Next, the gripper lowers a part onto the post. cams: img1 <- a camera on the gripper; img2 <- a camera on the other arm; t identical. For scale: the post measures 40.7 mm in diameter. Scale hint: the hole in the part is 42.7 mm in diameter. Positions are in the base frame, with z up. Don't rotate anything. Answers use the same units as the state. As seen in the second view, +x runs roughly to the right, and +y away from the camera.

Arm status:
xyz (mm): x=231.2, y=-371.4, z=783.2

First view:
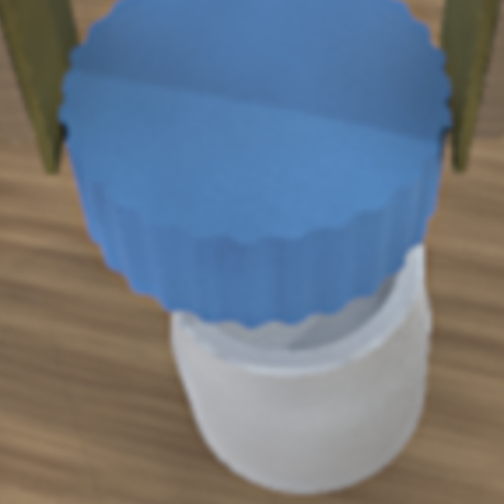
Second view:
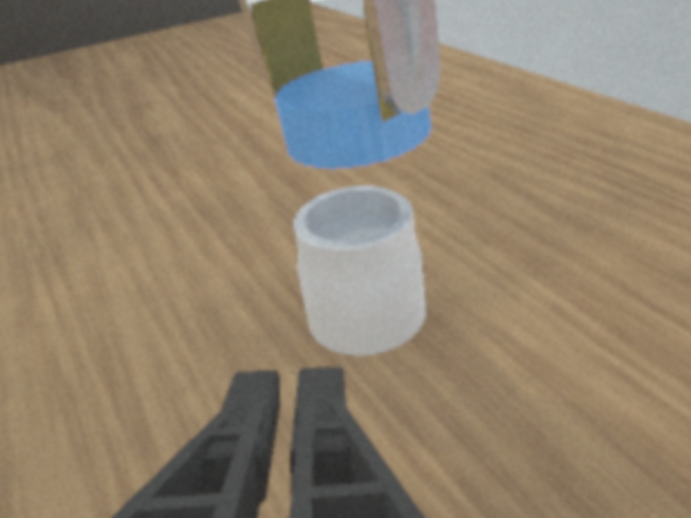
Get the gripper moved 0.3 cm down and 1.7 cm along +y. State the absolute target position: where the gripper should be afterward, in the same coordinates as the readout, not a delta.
x=231.2, y=-354.4, z=780.2
